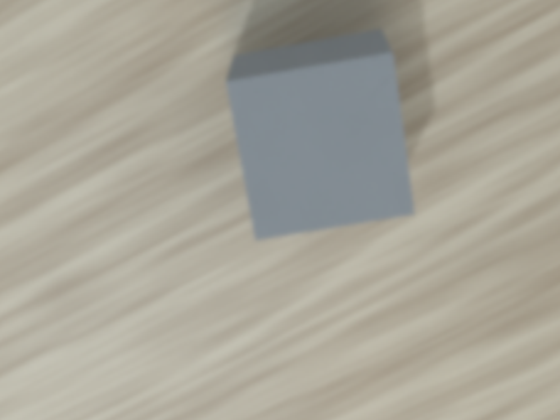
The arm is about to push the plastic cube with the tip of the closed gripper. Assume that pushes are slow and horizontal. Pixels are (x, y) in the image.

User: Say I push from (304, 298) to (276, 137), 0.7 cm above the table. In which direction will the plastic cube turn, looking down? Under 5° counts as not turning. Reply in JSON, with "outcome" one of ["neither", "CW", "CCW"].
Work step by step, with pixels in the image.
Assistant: In the image, it goes mostly up.
The center of mass is at (320, 131). Projected to the push's height, it's at (319, 121).
The push's line passes left of the center of mass.
Pushing up, left of the center of mass, turns it clockwise.
Answer: {"outcome": "CW"}
